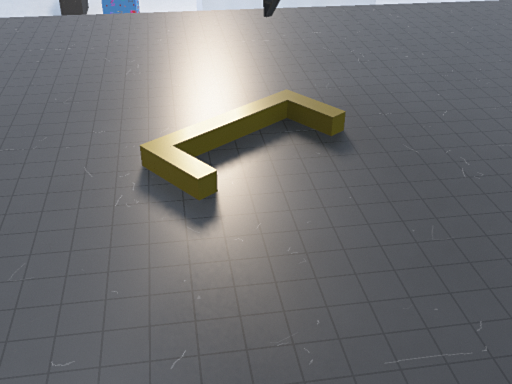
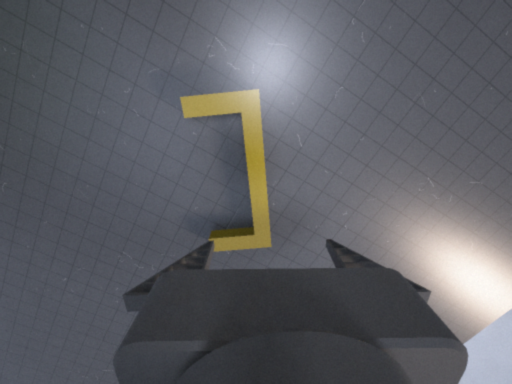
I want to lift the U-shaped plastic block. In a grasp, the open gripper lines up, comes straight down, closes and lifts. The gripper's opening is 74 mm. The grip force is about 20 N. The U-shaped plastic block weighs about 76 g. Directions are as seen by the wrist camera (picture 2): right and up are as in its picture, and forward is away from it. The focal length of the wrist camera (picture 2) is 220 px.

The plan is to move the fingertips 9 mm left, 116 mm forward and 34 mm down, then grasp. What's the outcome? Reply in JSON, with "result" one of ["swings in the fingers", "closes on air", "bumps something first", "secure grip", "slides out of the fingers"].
{"result": "closes on air"}
